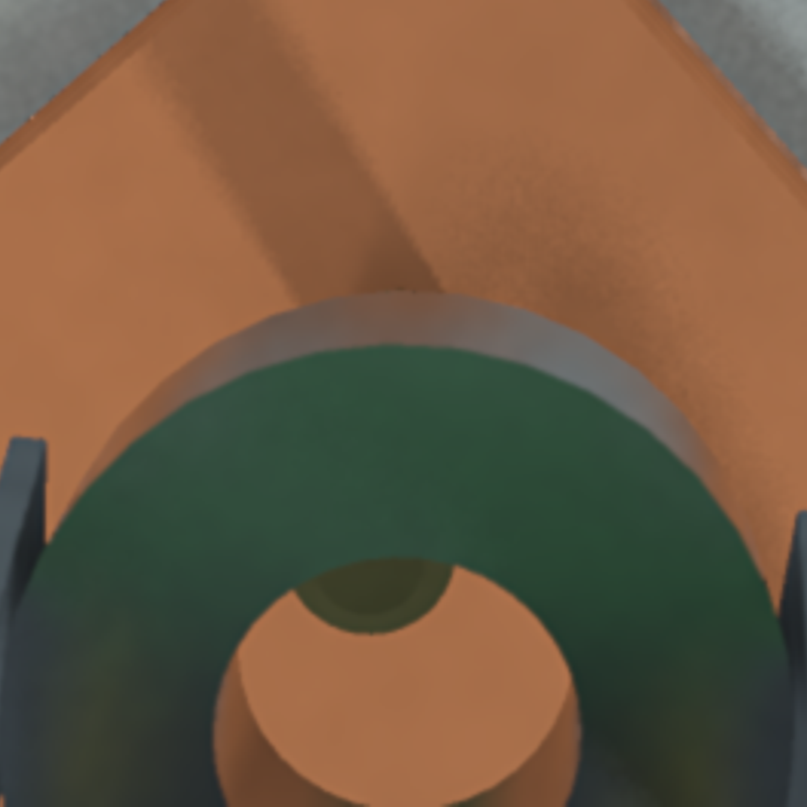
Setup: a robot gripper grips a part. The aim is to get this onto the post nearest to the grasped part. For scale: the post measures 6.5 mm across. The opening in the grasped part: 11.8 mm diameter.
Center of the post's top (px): (368, 561)
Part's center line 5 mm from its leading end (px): (401, 699)
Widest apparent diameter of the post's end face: 111 px
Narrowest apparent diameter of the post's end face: 107 px
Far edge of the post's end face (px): (361, 614)
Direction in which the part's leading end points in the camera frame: [-0.03, -0.09, 1.00]
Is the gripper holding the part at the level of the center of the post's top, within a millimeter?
No
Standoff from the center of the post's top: 6.2 mm
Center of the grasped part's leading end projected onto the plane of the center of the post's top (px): (412, 590)
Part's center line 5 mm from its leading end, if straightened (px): (401, 700)
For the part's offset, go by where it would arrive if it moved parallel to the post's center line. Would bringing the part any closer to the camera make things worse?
No
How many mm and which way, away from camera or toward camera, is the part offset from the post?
0.9 mm away from the camera.
